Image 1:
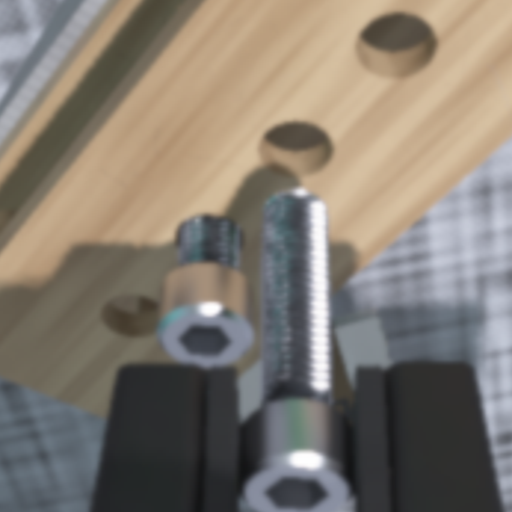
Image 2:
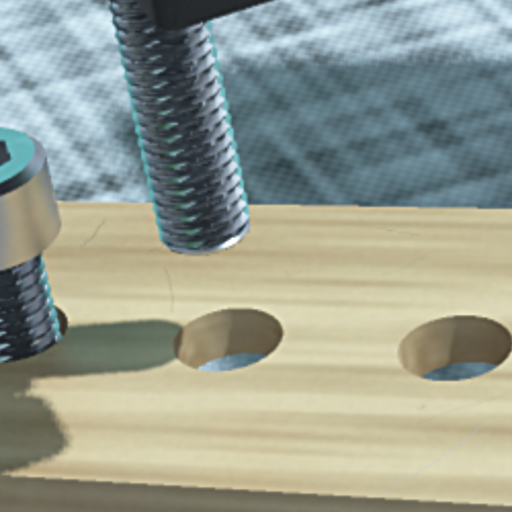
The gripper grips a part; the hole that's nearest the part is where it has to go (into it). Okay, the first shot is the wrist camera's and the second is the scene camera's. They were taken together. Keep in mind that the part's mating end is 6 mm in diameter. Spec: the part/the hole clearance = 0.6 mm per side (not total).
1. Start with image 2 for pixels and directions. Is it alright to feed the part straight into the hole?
Yes. It's lined up and straight, so push it straight in.
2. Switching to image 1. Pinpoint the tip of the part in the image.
(295, 211)
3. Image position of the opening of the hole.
(295, 149)
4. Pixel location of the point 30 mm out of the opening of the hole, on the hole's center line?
(296, 403)
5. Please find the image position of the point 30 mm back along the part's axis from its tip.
(296, 484)
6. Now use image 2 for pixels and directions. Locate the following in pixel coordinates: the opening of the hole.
(227, 339)
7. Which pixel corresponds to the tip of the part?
(205, 232)
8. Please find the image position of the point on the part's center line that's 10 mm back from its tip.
(177, 95)
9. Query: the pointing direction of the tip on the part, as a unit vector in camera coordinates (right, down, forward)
[0.23, 0.89, 0.40]
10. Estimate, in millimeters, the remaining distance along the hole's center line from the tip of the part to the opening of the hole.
8.1 mm
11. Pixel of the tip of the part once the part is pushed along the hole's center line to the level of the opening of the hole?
(227, 338)
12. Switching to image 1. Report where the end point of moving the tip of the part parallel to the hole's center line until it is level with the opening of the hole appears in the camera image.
(295, 149)
